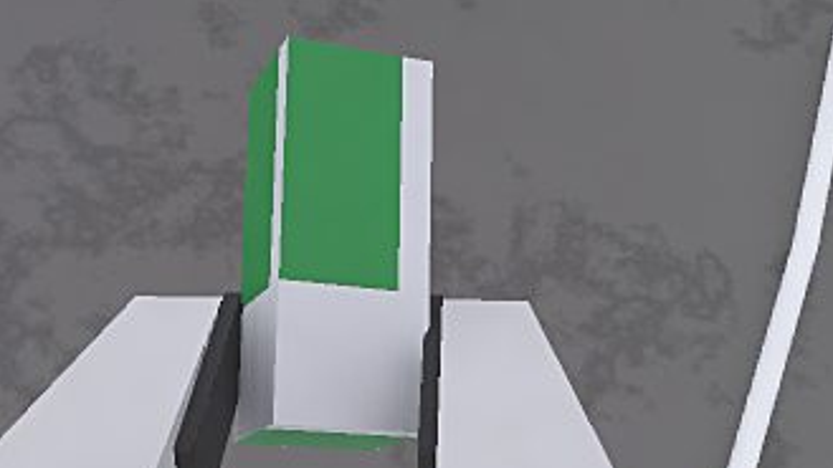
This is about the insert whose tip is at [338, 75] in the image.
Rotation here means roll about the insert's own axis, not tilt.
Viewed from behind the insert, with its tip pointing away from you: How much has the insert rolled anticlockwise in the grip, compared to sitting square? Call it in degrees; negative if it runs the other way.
-22

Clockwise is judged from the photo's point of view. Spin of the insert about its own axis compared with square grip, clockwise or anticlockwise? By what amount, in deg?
clockwise, 22 degrees

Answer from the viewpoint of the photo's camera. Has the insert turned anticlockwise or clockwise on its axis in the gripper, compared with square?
clockwise

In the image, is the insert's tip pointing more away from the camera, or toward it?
away

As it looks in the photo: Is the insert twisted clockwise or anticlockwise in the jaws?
clockwise
